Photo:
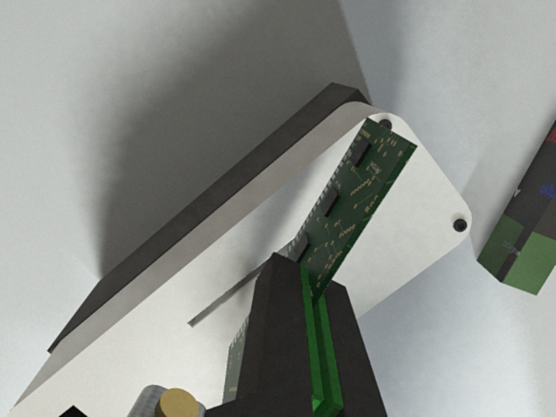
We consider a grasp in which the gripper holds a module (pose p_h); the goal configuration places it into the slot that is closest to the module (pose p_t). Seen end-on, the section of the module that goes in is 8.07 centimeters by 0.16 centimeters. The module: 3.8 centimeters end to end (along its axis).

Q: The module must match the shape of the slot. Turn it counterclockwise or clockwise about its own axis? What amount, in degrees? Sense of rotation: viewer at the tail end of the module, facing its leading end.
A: Clockwise, 21.1 degrees
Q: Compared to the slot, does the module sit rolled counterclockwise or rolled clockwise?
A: Counterclockwise
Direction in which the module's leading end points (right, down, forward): [-0.03, -0.32, 0.95]
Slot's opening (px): (284, 250)
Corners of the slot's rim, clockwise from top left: (191, 320), (381, 169), (385, 174), (195, 324)
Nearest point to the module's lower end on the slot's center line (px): (285, 264)
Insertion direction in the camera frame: [-0.04, -0.31, 0.95]
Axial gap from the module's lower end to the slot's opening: 10.5 mm
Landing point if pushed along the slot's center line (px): (292, 229)
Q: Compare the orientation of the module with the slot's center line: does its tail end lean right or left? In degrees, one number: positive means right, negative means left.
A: -0.6
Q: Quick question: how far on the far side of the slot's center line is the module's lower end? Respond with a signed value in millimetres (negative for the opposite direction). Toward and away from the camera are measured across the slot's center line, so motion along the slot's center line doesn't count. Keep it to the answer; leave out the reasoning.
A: -6.6
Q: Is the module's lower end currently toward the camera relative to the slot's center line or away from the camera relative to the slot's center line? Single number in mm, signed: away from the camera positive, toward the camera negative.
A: -6.6
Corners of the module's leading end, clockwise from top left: (363, 122), (368, 125), (236, 344), (231, 342)
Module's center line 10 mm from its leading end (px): (297, 256)
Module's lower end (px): (294, 242)
